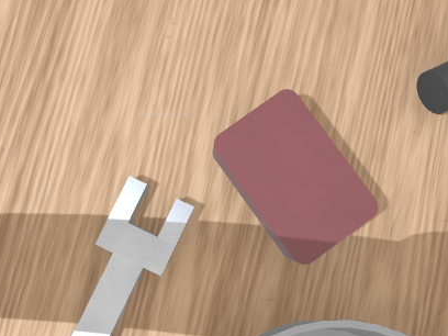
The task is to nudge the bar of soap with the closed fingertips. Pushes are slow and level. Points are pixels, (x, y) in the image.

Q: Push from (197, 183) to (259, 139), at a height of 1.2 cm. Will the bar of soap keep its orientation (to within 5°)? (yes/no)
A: no

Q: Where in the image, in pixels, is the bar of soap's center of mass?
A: (290, 178)

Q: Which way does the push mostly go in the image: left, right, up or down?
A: right
